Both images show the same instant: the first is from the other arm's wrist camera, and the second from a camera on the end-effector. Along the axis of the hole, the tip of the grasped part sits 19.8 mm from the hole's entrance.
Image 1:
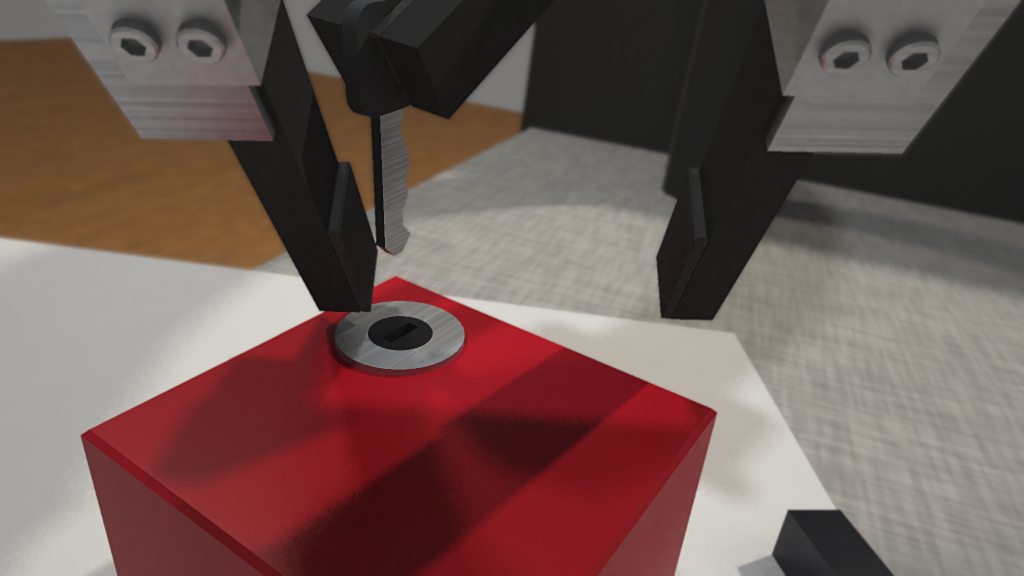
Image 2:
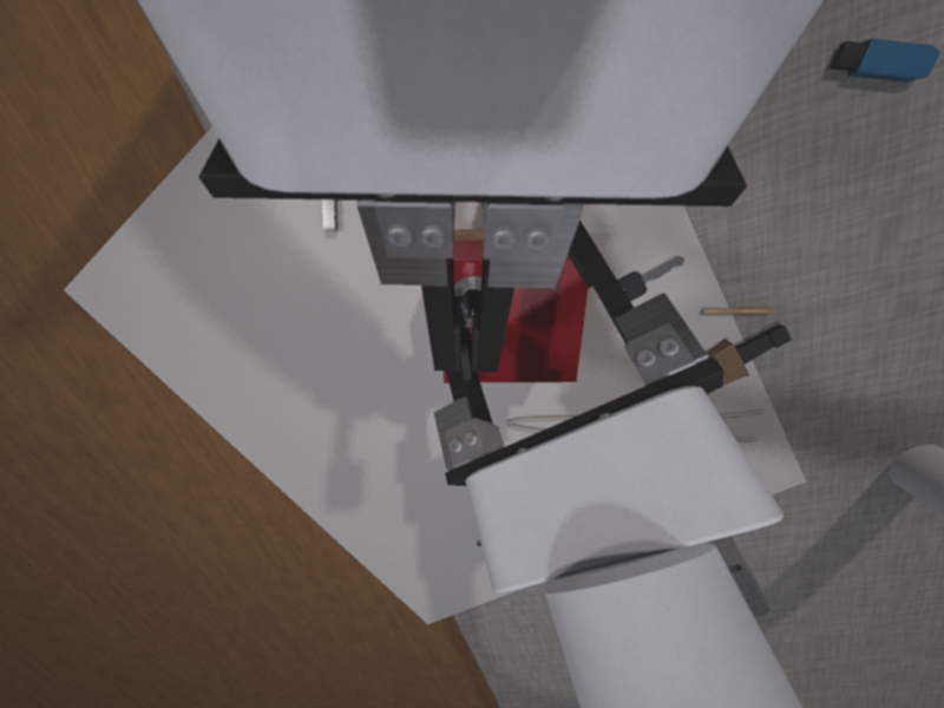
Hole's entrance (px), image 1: (400, 332)
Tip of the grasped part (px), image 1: (394, 252)
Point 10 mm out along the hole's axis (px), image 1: (400, 293)
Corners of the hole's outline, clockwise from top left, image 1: (381, 338), (408, 322), (418, 327), (391, 343)
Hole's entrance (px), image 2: (473, 300)
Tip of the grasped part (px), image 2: (470, 315)
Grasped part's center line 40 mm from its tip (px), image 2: (466, 353)
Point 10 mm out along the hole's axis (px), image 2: (472, 306)
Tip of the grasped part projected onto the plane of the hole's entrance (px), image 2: (471, 302)
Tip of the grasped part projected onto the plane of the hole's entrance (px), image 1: (394, 332)
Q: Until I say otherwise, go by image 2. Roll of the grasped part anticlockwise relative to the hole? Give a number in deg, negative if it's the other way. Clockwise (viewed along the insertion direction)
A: 2.9
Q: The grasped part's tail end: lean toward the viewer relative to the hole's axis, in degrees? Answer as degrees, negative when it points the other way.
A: -2.3
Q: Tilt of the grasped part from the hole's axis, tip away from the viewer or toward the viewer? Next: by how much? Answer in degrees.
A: Toward, 2.3°
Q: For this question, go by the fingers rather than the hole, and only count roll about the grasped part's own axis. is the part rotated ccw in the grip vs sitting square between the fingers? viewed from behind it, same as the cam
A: yes
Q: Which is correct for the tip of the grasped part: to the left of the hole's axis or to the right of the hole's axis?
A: Left
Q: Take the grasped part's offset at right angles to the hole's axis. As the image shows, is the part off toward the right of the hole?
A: No
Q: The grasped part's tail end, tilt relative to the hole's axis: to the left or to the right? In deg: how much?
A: Right, 0.3°
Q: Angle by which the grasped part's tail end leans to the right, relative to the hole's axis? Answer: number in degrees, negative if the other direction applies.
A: 0.3
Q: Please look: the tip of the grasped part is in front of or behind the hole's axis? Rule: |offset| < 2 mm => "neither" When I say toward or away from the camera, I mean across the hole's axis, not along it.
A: neither
